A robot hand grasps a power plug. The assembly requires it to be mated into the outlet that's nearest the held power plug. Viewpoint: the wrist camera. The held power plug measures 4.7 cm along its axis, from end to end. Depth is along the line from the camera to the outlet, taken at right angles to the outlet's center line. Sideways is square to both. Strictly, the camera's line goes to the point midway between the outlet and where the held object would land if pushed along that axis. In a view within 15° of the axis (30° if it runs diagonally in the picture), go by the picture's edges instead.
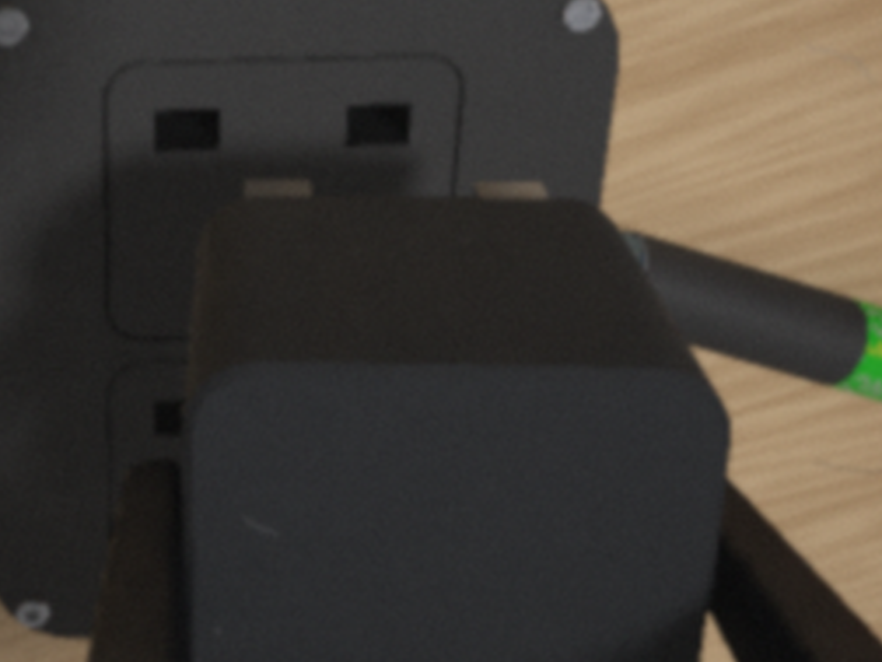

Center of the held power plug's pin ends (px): [386, 286]
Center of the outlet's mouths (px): [280, 203]
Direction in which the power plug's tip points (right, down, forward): [0.08, -0.35, 0.93]
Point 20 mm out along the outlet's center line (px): [309, 284]
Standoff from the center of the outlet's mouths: 25.0 mm
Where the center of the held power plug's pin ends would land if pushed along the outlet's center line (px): [339, 184]

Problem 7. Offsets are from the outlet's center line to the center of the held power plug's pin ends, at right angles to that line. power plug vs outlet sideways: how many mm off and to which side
7.1 mm, right

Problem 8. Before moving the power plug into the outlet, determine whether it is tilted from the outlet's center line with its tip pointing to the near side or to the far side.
Far side

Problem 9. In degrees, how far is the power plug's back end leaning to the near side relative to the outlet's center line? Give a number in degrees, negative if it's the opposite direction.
5.3

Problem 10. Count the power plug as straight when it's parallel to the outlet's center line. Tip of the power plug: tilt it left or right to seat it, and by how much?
Left by 6.3°

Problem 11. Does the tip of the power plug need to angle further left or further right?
Further left
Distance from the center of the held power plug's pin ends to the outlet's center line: 7.2 mm
